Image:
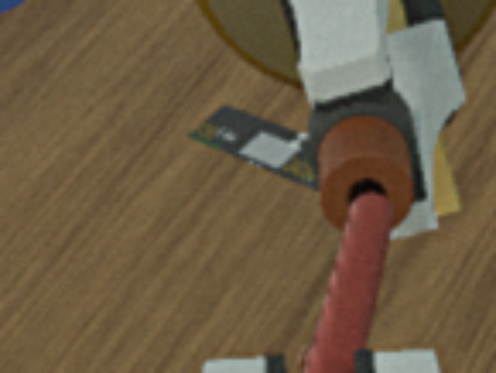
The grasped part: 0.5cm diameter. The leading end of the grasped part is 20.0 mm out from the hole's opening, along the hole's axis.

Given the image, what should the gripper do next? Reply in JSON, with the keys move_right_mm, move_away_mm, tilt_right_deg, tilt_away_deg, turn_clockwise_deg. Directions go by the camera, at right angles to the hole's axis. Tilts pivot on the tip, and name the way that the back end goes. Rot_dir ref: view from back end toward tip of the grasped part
{"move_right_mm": -0.4, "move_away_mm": 7.3, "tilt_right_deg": 9, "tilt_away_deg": 1, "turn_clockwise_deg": 0}

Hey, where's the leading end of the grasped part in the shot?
[372, 214]

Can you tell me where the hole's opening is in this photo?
[367, 197]

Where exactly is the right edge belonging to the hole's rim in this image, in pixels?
[387, 195]

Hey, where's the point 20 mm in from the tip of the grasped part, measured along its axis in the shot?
[350, 303]

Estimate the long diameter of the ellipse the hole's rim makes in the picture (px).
41

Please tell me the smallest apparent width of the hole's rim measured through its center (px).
37

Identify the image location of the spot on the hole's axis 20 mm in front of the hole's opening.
[374, 273]

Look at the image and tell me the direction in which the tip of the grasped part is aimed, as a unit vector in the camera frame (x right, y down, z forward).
[0.12, -0.44, 0.89]

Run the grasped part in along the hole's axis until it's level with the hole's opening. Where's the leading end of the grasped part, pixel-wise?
[365, 143]

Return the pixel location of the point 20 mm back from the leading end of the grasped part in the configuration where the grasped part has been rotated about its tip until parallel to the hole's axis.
[381, 305]
